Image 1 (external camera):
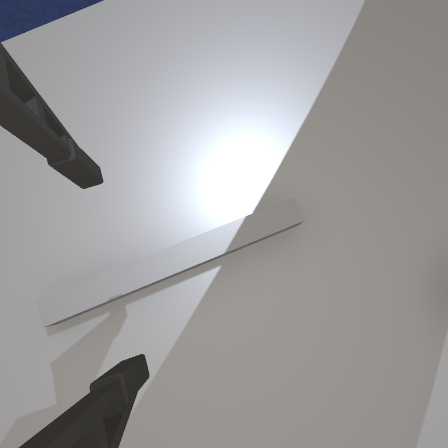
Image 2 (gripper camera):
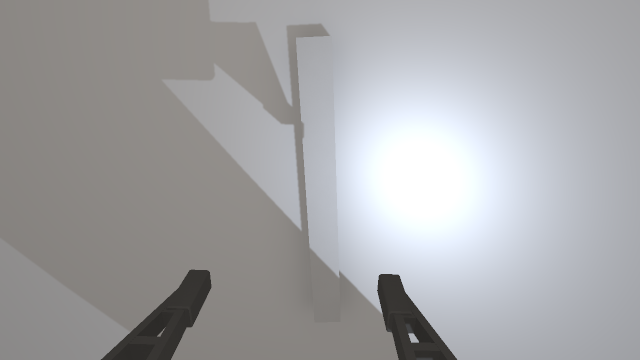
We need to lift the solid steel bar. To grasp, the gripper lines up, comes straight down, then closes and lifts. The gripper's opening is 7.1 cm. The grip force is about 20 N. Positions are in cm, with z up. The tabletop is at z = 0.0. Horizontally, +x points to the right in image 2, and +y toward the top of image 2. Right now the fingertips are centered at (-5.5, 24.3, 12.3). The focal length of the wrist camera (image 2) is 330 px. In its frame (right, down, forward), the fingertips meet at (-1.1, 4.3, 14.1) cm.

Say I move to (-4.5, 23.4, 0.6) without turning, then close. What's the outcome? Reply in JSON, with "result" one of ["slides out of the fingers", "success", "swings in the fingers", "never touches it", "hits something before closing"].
{"result": "success"}
